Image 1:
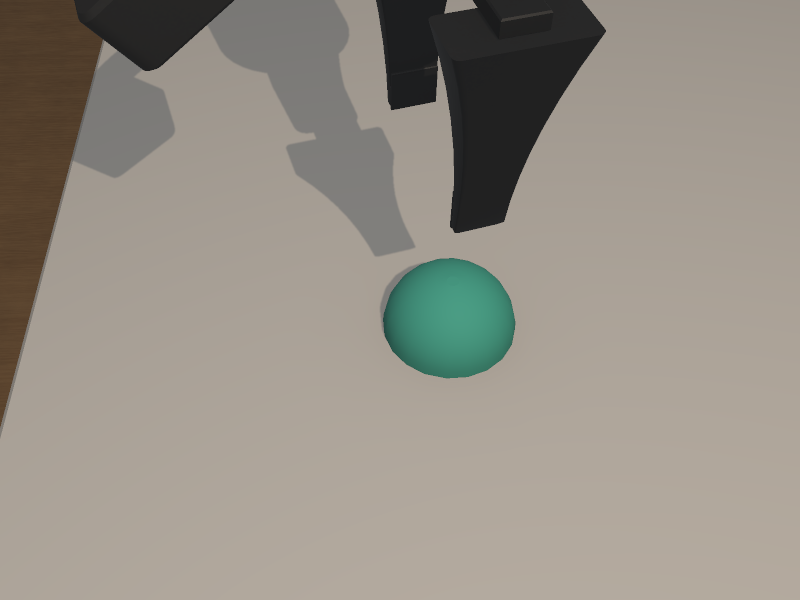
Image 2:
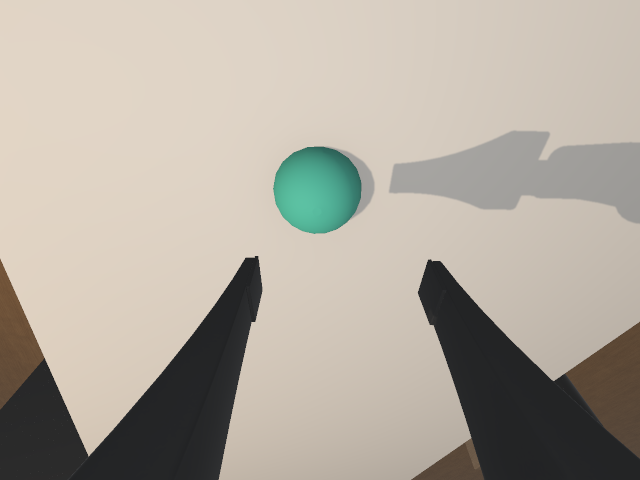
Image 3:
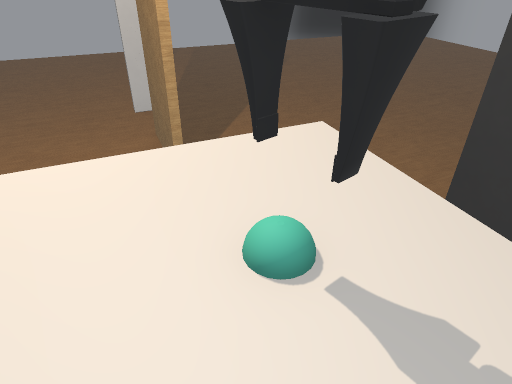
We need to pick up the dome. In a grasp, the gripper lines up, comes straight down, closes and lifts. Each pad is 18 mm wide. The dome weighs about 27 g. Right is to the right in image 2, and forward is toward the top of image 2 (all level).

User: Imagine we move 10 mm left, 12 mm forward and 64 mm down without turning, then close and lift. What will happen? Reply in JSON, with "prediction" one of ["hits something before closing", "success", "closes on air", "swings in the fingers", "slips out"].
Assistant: {"prediction": "slips out"}

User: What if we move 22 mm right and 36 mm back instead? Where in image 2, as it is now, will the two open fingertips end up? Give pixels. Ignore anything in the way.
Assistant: (318, 331) and (455, 334)

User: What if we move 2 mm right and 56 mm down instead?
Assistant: (281, 204) and (396, 207)

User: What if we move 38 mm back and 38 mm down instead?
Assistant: (280, 279) and (389, 281)

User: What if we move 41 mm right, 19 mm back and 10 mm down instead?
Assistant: (358, 290) and (496, 293)
